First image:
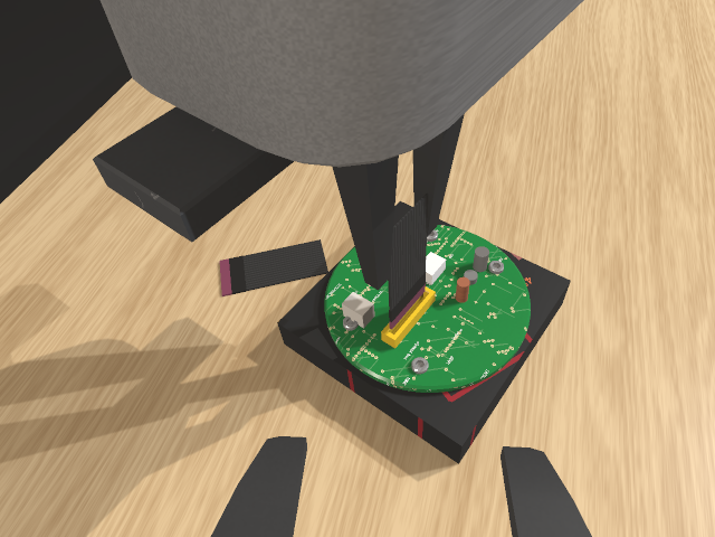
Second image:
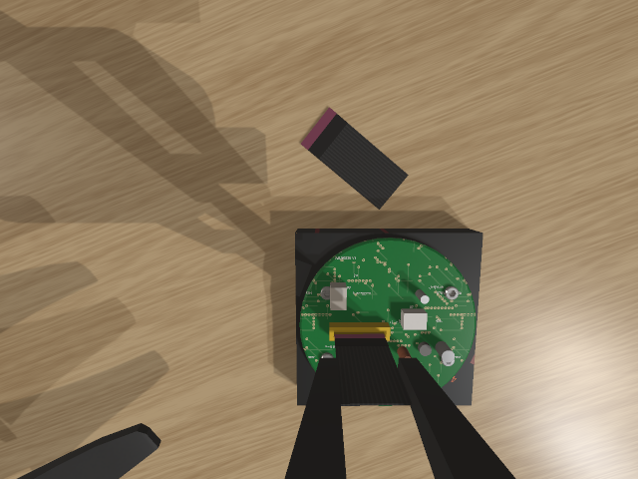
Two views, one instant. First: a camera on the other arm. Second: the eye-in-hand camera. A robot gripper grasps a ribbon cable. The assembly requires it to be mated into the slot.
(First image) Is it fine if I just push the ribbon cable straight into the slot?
Yes. It's lined up and straight, so guide it straight in.
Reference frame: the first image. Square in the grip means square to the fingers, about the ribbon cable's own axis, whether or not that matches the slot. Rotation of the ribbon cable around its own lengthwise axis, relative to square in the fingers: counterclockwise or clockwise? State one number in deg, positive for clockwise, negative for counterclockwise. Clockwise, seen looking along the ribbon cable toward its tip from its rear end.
0
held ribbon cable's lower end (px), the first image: [407, 309]
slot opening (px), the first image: [409, 311]
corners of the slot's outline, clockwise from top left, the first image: [423, 289], [428, 292], [393, 334], [388, 330]
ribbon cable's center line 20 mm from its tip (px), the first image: [407, 270]
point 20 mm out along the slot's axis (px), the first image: [408, 273]
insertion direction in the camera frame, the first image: [0.06, 0.65, 0.76]
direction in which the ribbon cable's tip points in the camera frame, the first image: [0.06, 0.65, 0.76]
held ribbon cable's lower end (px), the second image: [359, 335]
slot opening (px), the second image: [359, 333]
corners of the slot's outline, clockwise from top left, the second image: [333, 331], [385, 331], [385, 336], [333, 336]
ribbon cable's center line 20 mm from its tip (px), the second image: [365, 360]
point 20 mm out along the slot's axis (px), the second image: [365, 358]
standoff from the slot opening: 0.0017 m
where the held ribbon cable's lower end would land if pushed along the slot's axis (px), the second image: [358, 333]
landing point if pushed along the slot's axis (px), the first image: [407, 312]
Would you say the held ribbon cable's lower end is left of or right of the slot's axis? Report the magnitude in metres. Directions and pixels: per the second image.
0.0004 m left
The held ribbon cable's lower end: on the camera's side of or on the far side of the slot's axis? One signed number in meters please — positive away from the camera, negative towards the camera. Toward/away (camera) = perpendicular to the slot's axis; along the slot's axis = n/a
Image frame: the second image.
-0.0003
